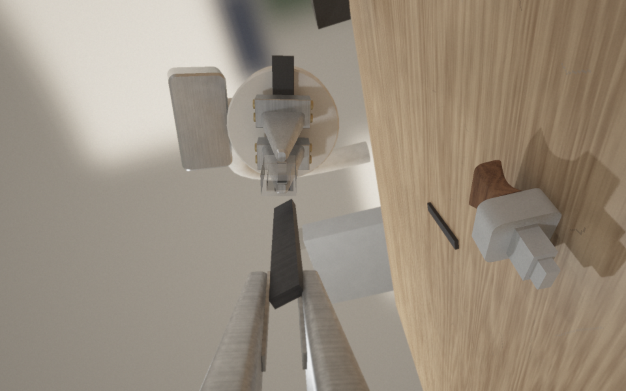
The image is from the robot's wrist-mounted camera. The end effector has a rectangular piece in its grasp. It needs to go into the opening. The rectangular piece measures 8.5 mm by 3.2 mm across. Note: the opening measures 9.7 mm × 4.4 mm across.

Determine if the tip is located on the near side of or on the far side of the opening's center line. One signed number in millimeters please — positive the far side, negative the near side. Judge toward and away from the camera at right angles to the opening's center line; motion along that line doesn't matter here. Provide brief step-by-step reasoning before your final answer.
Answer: Tip at (284, 206), opening at (278, 185)
Gap along the axis ≈ 0.6 mm
Pushed straight in, it lands at (284, 205)
Its miss has a component of 19.8 px to the far side
Scale that way ≈ 2.18 px/mm
Offset = 19.8 / 2.18 = 9.1 mm
=> 9.1

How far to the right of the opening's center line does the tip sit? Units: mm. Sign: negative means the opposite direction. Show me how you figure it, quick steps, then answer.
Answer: Tip at (284, 206), opening at (278, 185)
Gap along the axis ≈ 0.6 mm
Pushed straight in, it lands at (284, 205)
Its miss has a component of 6.9 px right
Scale that way ≈ 2.41 px/mm
Offset = 6.9 / 2.41 = 2.9 mm
=> 2.9

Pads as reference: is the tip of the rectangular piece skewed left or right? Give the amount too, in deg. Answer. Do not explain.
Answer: 0°

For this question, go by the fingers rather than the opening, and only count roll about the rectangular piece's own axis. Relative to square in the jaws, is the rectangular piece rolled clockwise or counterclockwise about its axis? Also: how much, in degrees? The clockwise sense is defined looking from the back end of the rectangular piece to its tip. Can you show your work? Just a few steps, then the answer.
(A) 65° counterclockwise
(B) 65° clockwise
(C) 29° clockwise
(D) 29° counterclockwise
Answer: Across its tip, its midline runs from (275, 211) to (293, 201)
Square in the fingers, that would run from (274, 206) to (294, 206)
So it's rolled about 29° counterclockwise
=> D

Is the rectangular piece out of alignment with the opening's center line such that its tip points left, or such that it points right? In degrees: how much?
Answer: left, 1°

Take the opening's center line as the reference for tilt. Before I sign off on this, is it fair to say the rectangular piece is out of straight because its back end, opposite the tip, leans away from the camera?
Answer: No

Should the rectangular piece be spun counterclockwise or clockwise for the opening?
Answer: Clockwise

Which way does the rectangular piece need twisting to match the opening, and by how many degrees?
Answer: Clockwise, 29°
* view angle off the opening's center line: 23°
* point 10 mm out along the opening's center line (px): (278, 196)
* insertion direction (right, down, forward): [-0.07, -0.42, 0.90]
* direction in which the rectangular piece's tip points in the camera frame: [-0.09, -0.32, 0.94]
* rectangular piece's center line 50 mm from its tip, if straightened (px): (283, 285)
